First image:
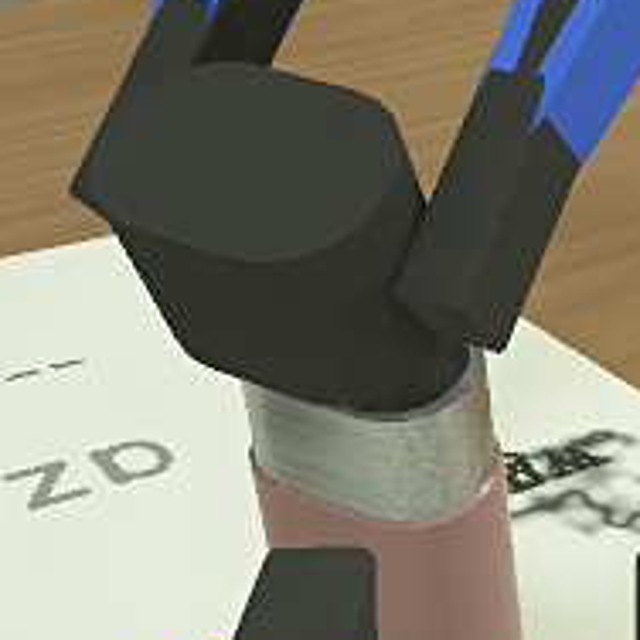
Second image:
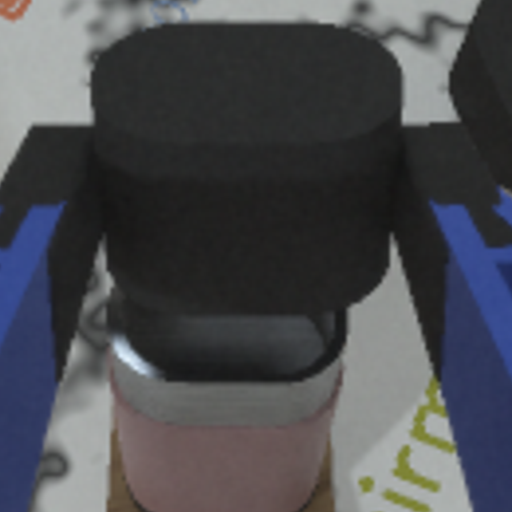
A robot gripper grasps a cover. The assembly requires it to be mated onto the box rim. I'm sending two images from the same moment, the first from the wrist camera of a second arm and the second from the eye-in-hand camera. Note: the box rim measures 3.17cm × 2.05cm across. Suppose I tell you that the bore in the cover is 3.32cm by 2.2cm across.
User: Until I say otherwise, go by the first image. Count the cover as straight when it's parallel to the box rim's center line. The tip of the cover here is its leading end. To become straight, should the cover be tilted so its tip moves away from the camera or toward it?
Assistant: It should be tilted so its tip moves toward the camera.
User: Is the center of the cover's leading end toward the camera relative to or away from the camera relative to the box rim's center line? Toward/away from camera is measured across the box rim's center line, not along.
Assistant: Toward
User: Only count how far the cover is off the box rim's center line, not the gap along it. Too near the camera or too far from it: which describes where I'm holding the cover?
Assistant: Too near the camera.
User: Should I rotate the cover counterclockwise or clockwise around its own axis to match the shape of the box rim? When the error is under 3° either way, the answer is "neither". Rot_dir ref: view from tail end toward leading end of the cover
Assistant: neither
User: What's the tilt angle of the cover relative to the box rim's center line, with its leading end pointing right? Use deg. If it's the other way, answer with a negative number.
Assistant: 10
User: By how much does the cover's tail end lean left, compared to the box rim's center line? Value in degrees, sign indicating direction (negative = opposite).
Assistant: 10
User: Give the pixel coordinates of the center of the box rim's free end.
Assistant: [359, 354]
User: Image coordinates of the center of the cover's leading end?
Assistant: [312, 304]
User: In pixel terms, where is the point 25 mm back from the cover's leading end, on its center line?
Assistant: [248, 166]
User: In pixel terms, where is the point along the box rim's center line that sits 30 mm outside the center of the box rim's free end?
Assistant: [326, 143]
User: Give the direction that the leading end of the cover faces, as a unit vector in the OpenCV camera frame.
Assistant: [0.18, 0.67, 0.72]
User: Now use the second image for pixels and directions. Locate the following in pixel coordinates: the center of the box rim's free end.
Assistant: [228, 313]
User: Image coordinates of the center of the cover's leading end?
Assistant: [247, 249]
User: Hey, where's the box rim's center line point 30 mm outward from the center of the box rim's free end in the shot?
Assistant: [233, 193]
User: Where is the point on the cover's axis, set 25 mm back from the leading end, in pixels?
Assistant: [247, 89]
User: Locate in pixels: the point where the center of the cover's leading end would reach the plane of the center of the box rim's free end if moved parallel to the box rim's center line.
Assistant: [245, 285]
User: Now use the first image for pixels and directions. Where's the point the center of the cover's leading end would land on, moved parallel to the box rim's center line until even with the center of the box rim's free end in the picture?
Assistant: [323, 369]
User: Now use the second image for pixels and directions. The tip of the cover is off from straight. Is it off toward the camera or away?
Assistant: toward
